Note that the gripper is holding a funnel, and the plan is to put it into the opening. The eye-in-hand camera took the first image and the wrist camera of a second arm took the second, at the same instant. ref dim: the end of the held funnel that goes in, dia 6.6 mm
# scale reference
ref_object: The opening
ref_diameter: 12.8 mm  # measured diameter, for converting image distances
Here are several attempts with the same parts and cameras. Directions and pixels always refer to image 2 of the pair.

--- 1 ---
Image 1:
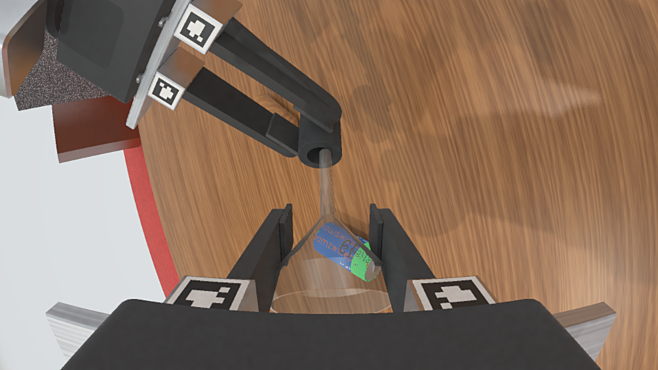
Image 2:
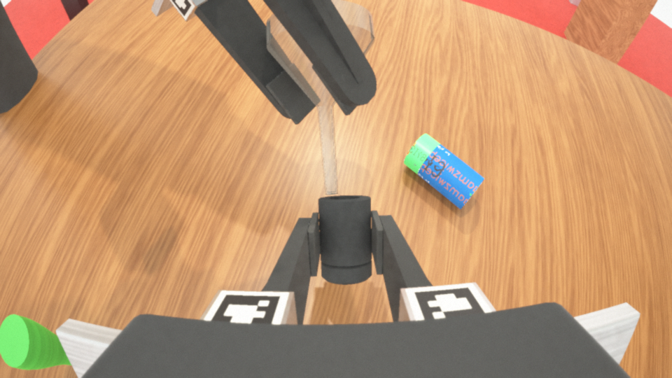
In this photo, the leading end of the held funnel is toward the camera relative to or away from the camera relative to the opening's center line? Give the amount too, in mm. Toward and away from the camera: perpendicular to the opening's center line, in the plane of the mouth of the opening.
0.8 mm toward
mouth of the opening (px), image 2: [344, 197]

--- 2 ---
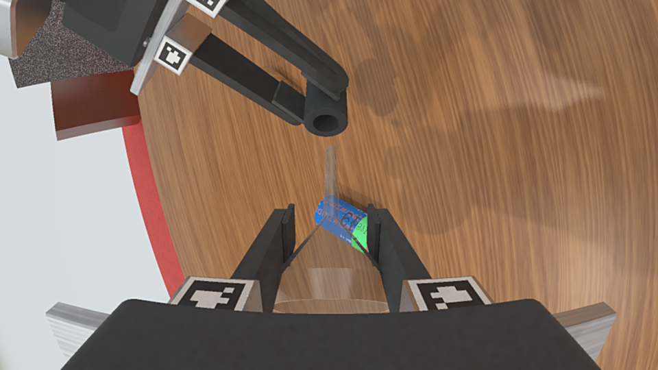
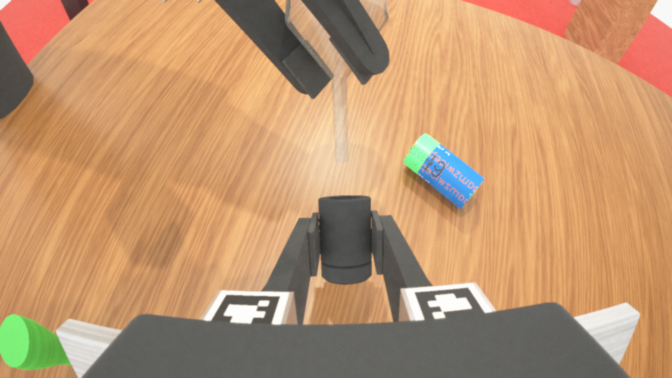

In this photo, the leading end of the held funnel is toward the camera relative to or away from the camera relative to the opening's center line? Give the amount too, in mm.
2.9 mm away
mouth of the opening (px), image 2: [344, 197]
